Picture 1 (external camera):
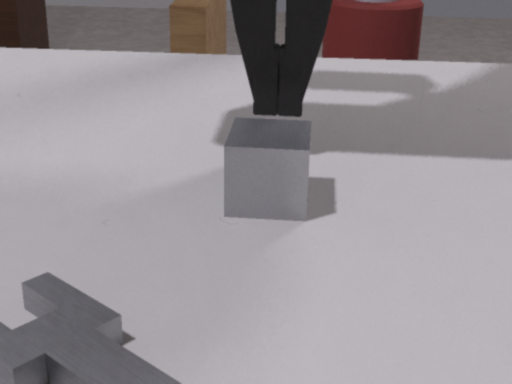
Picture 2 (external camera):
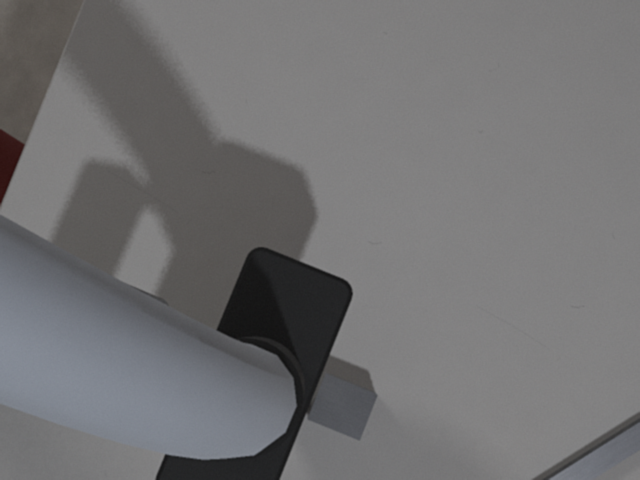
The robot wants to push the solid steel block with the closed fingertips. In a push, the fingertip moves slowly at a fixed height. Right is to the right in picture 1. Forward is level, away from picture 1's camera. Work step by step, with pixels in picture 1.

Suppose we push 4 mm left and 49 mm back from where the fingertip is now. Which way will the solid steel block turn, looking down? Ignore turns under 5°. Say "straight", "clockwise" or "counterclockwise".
Center of mass: [269, 167]
Path: [277, 113] to [270, 149]
The line of the push goes through the center of mass.
That leaves almost no lever to turn it.
Answer: straight
